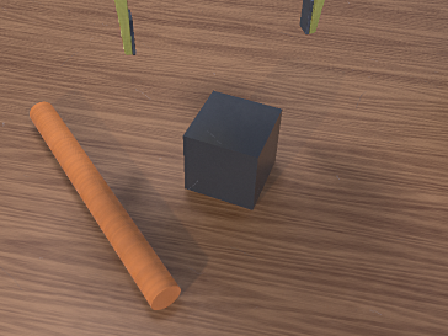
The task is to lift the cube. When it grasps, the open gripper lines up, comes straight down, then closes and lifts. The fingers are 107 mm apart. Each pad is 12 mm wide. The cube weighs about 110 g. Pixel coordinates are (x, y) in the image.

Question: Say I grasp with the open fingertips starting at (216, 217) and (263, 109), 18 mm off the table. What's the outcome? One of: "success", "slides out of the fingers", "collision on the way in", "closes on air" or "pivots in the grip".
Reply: success
